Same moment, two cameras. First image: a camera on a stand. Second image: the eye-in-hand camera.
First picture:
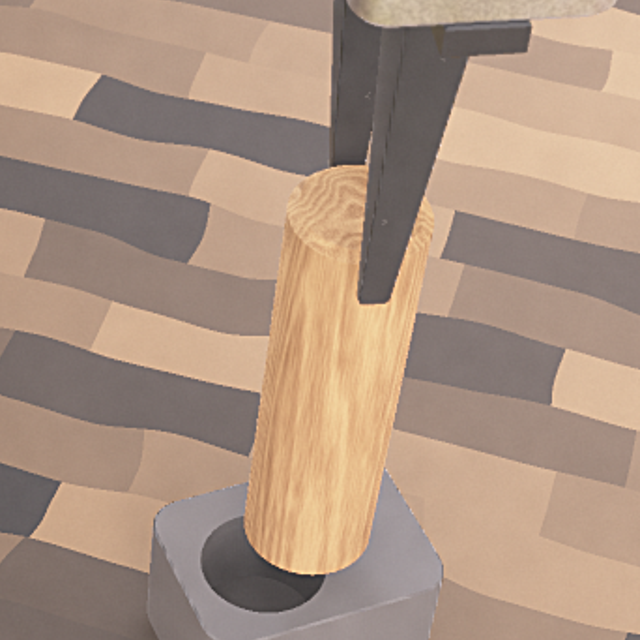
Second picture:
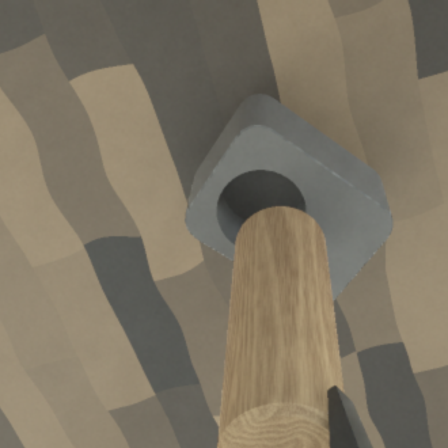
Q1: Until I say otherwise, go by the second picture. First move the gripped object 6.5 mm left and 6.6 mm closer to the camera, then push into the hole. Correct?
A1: Yes. It's already straight, so go ahead.
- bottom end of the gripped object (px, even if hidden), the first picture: (306,530)
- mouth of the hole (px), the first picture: (263,562)
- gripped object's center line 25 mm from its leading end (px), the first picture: (318,458)
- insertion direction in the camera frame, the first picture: [-0.04, 0.65, 0.76]
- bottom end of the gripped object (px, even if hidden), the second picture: (280,245)
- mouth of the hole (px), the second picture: (261,213)
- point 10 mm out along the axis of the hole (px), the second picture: (261,226)
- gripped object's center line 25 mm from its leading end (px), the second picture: (281,284)
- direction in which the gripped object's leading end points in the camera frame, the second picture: [-0.01, -0.60, 0.80]
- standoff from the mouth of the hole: 10.2 mm
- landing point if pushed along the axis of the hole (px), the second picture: (280,231)
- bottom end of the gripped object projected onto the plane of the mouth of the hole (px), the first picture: (301,558)
